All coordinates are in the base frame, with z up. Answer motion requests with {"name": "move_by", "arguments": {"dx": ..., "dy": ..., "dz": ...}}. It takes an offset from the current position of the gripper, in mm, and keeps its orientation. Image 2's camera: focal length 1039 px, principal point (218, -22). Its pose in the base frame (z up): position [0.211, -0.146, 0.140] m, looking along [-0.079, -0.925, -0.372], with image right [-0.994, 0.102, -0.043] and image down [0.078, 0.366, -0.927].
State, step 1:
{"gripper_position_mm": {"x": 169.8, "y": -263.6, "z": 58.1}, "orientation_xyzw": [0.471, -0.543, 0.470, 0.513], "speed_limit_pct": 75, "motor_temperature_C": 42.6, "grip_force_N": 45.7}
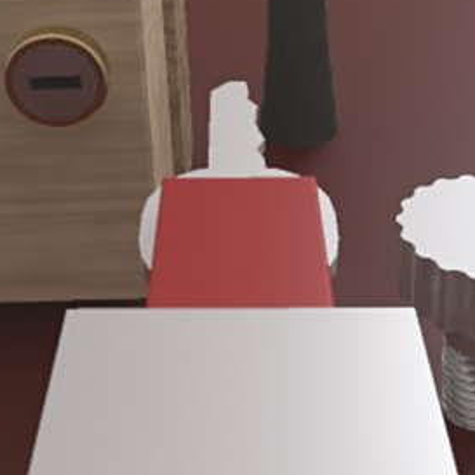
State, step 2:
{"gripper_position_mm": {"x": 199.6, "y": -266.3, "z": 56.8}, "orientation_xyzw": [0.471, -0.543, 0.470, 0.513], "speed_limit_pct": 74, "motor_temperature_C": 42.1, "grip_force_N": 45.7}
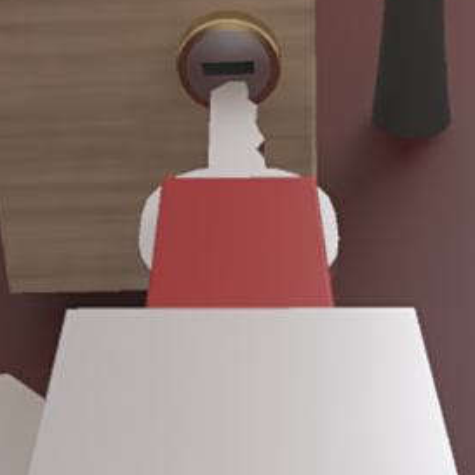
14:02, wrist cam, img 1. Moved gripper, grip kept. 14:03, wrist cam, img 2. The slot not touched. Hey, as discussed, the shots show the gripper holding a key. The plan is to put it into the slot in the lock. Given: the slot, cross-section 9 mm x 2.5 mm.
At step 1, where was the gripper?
{"x": 169.8, "y": -263.6, "z": 58.1}
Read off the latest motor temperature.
42.1 C
